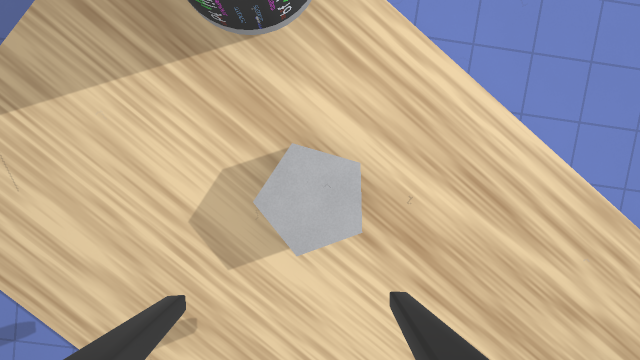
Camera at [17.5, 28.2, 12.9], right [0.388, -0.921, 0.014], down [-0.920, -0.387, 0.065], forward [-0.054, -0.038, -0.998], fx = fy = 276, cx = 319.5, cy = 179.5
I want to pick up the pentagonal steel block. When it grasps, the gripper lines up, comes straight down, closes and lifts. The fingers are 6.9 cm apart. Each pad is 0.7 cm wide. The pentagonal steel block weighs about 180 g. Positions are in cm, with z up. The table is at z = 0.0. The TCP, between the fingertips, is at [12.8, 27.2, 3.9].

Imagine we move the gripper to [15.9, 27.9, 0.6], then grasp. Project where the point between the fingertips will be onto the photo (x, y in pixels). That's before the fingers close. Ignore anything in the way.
[307, 197]

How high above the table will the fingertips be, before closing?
0.6 cm

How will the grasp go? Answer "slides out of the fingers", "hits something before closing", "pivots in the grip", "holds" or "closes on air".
holds
